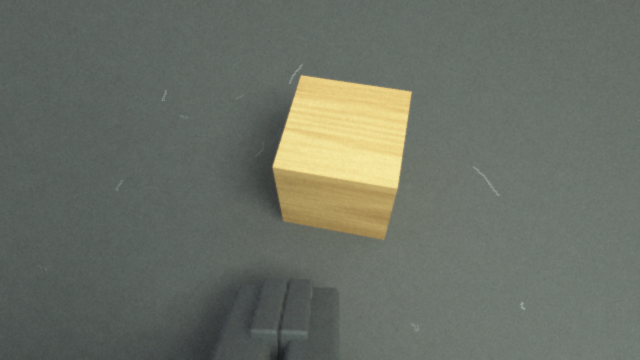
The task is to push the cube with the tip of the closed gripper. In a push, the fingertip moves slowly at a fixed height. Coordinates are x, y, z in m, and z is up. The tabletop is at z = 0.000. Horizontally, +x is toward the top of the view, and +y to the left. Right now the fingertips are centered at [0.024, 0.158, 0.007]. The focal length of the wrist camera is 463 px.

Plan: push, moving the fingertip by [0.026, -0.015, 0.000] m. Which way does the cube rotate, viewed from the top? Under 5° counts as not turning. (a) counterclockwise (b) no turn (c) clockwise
a
